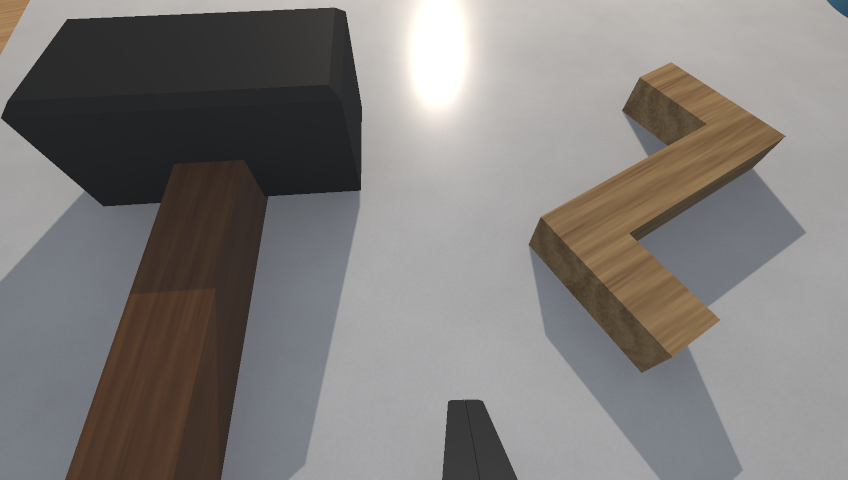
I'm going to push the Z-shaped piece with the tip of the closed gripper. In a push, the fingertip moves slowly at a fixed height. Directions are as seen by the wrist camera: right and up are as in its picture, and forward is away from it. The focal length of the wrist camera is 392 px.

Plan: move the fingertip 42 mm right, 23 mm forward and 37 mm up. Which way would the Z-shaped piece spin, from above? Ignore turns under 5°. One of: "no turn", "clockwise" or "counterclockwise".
no turn

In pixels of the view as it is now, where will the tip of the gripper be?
(594, 256)

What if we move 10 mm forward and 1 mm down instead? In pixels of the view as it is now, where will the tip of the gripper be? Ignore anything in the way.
(460, 396)
